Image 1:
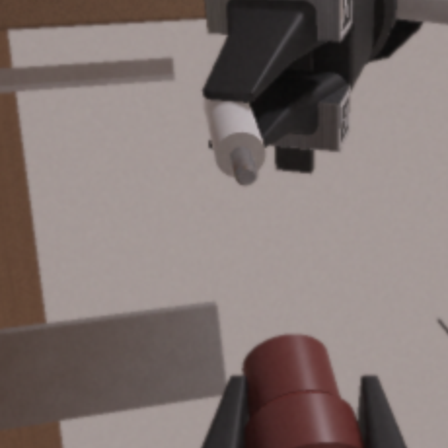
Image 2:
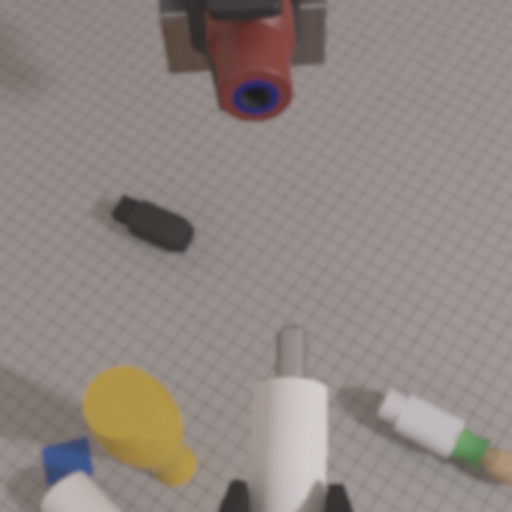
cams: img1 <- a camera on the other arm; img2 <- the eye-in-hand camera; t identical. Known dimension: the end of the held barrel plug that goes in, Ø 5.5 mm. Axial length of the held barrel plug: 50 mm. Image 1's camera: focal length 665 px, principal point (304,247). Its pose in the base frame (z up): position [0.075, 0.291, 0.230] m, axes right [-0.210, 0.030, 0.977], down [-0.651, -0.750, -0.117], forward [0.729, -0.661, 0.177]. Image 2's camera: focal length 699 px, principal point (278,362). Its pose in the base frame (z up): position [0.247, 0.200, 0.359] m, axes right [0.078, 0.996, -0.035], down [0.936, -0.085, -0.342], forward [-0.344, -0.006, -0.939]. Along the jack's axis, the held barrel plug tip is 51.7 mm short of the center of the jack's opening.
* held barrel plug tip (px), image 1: (246,177)
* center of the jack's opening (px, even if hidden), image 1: (285,361)
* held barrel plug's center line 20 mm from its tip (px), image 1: (235,139)
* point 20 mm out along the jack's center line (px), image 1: (267,282)
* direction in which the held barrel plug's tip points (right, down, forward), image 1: [0.21, 0.56, -0.80]
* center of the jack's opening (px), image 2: (255,97)
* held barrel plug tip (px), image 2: (292,329)
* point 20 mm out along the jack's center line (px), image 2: (262,180)
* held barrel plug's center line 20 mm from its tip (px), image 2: (288,441)
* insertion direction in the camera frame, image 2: [-0.08, -0.93, 0.36]
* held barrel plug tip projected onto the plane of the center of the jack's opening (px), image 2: (271,96)
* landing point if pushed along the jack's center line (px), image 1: (285,350)
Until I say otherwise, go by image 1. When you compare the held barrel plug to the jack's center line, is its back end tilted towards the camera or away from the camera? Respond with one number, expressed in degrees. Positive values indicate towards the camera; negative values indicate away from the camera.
-6
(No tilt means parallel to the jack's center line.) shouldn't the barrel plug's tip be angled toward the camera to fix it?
no
